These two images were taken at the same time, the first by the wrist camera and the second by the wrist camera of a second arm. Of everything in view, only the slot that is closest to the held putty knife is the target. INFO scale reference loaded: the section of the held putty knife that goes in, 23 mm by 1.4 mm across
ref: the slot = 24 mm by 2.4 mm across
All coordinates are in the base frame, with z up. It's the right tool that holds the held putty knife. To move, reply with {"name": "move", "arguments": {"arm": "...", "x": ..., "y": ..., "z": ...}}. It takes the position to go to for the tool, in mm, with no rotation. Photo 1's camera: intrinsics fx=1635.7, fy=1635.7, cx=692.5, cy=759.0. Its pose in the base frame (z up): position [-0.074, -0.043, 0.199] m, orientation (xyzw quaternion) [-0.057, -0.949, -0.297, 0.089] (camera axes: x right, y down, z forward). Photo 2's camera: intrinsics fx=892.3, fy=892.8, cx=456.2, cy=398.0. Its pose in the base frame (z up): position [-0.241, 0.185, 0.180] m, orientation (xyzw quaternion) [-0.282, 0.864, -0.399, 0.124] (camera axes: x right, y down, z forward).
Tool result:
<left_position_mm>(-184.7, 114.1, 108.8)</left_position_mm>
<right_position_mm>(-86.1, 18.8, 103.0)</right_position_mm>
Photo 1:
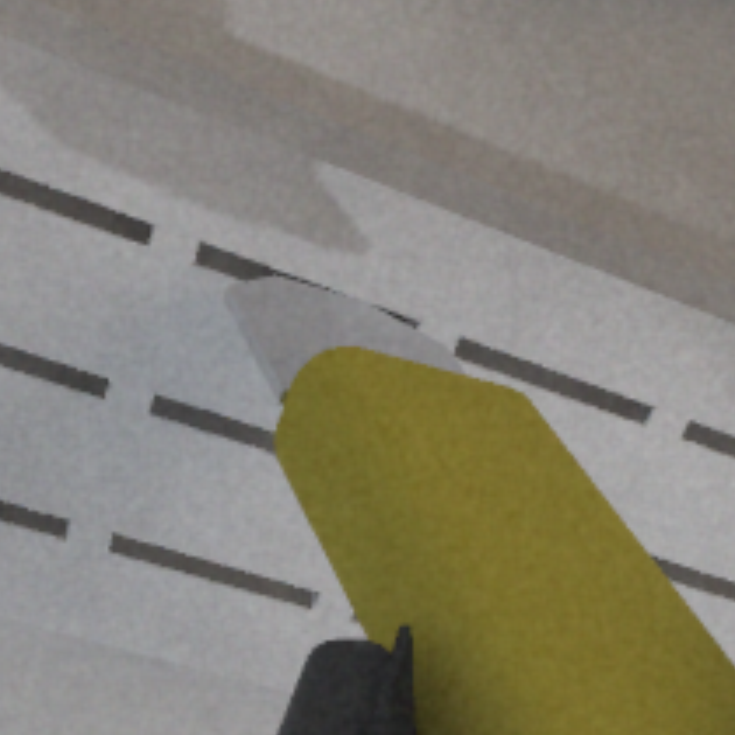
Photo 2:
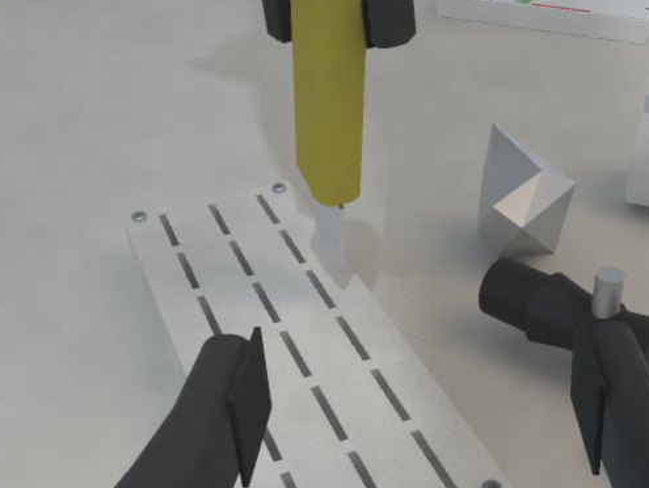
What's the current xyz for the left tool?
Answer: (-184.7, 114.1, 108.8)
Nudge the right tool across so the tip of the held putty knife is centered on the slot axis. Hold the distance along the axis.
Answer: {"name": "move", "arguments": {"arm": "right", "x": -84.7, "y": 22.3, "z": 103.0}}
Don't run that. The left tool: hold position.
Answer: {"name": "move", "arguments": {"arm": "left", "x": -184.7, "y": 114.1, "z": 108.8}}
